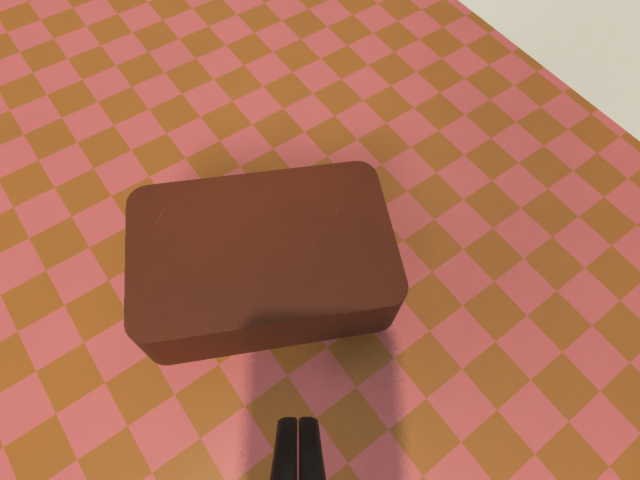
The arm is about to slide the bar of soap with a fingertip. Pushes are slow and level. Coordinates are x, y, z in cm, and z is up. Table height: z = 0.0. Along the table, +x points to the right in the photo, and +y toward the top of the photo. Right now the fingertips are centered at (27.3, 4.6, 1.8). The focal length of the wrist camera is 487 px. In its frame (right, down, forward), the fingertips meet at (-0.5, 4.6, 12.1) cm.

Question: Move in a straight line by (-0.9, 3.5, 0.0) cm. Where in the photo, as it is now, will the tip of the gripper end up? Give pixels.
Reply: (269, 291)

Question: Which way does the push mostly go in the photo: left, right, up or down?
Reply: up

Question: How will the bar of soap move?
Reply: It slides along with almost no turn.
